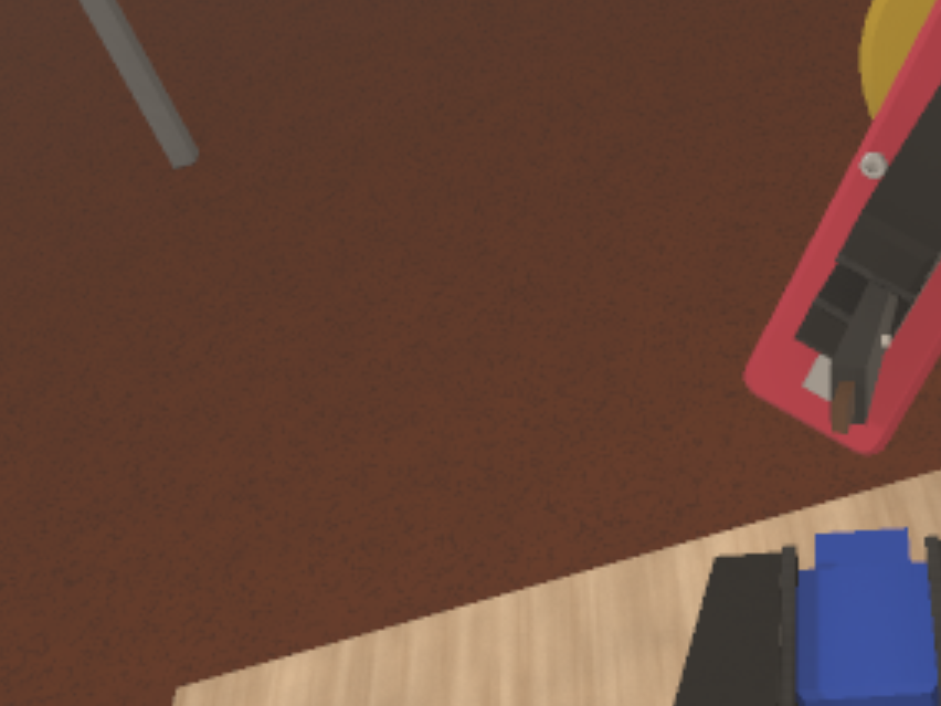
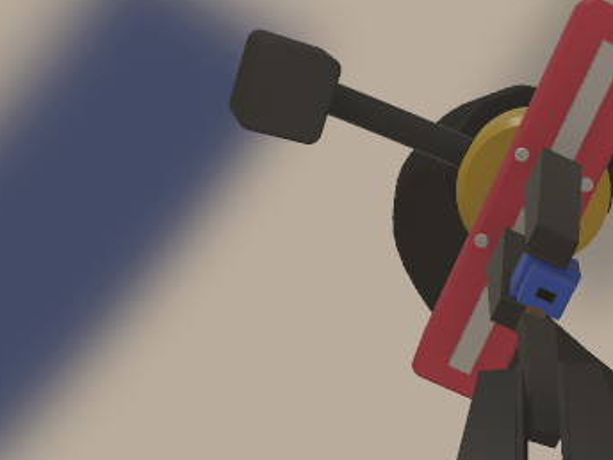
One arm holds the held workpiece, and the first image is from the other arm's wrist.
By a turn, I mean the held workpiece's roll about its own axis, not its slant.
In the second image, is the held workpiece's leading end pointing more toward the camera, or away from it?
away
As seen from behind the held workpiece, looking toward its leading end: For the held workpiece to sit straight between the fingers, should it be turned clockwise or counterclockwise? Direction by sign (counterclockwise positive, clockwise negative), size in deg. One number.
26
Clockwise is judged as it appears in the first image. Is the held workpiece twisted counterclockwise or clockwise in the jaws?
counterclockwise
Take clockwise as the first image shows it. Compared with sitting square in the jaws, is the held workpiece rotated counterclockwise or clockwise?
counterclockwise
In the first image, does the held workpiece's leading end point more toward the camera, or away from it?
toward
